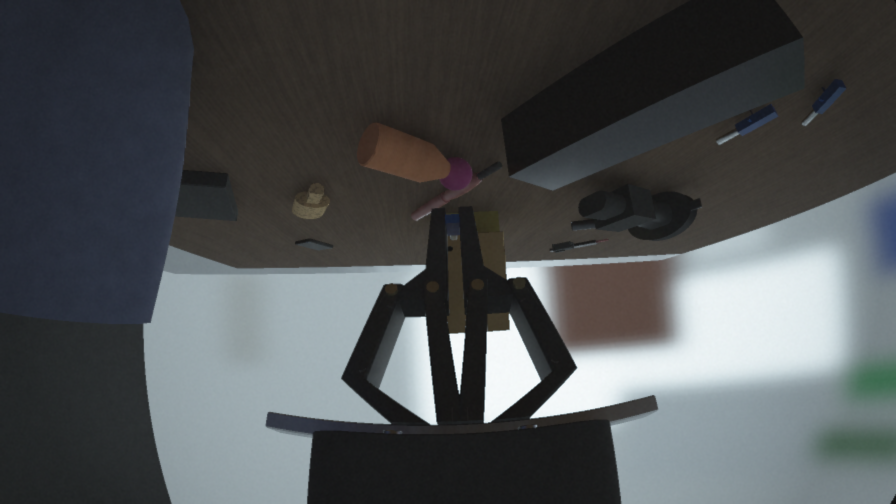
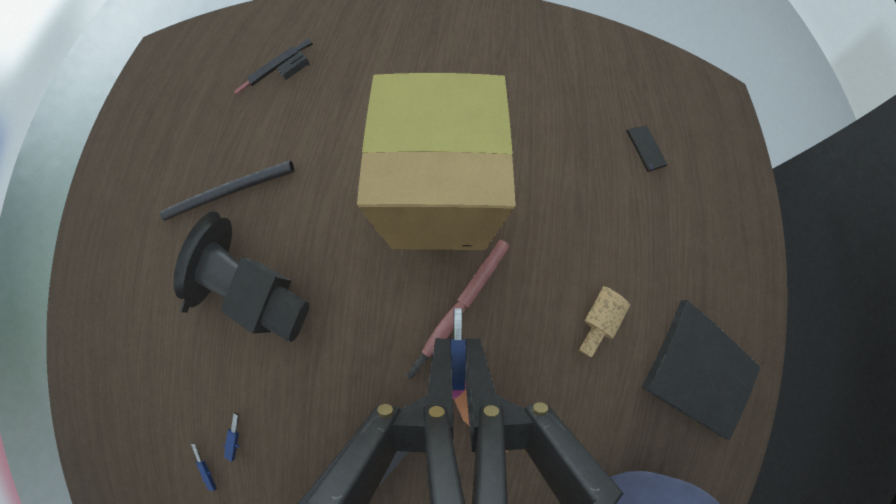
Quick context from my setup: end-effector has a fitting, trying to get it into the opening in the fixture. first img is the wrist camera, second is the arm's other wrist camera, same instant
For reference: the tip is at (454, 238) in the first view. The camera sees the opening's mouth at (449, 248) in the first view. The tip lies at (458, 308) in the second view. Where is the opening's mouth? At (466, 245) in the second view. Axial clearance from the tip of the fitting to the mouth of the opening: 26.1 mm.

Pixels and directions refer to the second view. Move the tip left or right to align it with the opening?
Right
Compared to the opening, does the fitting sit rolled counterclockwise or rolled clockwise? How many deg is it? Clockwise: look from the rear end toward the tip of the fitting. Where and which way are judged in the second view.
Hard to tell from this view: probably between 26.0° clockwise and 12.0° counterclockwise. I'd look again from closer, or from another side.
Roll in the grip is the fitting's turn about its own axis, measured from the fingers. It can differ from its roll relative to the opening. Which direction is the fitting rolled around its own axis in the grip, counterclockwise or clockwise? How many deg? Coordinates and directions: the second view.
Can't tell exactly from this view: probably between 7.0° clockwise and 31.0° counterclockwise. I'd look again from closer, or from another side.
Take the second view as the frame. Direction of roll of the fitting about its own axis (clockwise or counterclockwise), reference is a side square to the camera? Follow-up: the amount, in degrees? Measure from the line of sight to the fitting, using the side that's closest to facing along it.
Unclear from this view: probably between 30.0° clockwise and 20.0° counterclockwise. A closer look or another angle would help.
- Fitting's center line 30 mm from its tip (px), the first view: (452, 221)
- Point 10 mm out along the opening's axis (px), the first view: (448, 245)
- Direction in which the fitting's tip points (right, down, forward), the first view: [0.05, 0.21, 0.98]
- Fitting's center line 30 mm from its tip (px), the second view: (457, 381)
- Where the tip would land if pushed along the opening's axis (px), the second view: (458, 245)
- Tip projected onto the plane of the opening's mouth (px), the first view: (454, 248)
